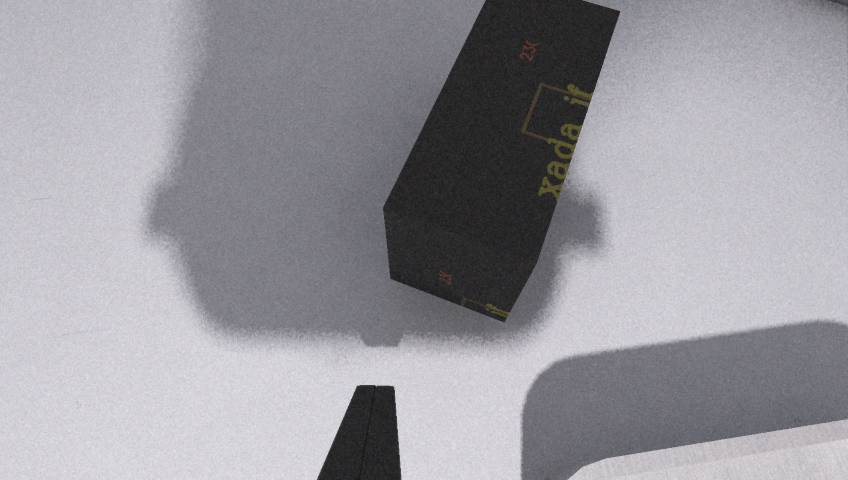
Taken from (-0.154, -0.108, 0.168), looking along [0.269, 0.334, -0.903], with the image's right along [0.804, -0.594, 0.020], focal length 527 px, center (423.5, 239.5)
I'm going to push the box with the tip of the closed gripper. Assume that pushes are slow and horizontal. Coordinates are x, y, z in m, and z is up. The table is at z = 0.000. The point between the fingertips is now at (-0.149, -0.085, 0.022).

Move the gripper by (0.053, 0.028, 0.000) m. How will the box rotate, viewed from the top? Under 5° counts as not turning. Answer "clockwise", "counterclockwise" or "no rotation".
no rotation
